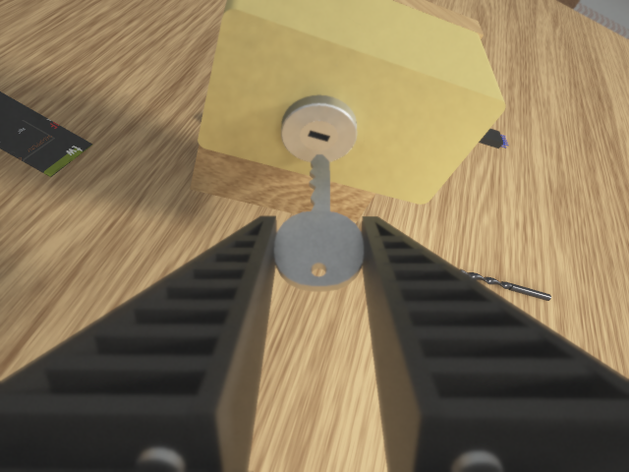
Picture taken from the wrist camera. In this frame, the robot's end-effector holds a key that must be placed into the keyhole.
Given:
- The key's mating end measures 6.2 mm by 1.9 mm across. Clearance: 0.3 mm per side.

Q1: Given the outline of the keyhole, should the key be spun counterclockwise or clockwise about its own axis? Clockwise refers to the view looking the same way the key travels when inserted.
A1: clockwise
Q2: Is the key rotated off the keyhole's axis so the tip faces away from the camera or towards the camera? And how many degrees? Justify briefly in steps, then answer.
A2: If it were straight, the key would be seen about 43° from end-on
It's seen about 46° from end-on
Its rear end leans 46 - 43 = 3° away from the camera, so its tip points towards the camera
Answer: 3° towards
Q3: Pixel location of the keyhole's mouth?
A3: (319, 136)
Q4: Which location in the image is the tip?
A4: (319, 156)
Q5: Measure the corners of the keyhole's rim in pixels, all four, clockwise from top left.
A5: (310, 130), (330, 135), (327, 141), (307, 136)
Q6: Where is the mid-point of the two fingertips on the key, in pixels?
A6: (319, 234)
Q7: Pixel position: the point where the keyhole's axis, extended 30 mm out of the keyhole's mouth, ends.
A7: (318, 207)
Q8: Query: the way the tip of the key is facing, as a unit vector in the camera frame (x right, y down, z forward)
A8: [0.01, -0.83, 0.56]
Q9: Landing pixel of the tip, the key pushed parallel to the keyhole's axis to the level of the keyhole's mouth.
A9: (319, 136)
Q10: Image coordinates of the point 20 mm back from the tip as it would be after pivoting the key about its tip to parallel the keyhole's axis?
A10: (319, 205)
